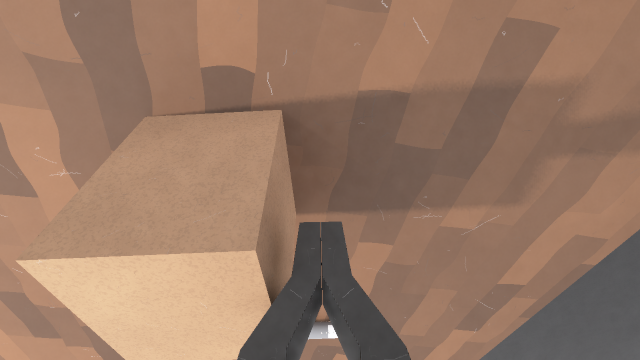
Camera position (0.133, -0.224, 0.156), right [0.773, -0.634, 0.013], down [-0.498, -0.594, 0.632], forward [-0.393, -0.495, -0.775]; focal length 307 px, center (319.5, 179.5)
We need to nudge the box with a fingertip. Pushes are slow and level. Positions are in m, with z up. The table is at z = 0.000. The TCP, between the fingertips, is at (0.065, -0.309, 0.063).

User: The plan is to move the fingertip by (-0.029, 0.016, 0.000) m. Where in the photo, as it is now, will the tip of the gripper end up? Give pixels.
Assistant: (250, 246)

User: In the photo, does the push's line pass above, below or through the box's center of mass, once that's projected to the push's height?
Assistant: Through it

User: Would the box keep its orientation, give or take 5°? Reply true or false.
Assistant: true

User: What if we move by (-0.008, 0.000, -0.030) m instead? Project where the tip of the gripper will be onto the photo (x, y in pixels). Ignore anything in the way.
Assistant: (309, 200)

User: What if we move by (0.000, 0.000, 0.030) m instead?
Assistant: (322, 298)
